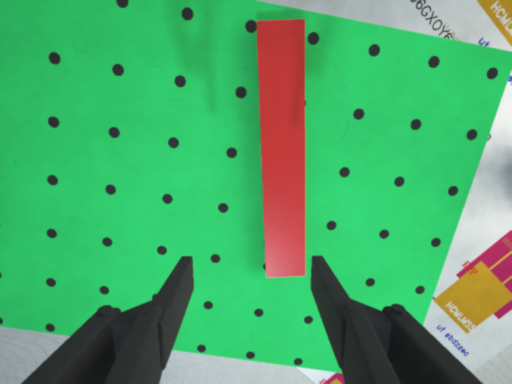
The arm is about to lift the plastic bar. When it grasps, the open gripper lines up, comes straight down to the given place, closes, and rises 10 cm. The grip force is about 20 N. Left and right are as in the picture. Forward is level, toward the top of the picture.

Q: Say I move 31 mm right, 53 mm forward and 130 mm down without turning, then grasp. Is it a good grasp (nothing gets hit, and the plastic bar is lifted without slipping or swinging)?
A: Yes.

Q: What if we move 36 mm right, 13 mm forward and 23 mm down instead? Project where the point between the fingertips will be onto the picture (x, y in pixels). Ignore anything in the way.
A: (314, 231)

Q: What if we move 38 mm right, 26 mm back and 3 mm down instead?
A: (323, 314)
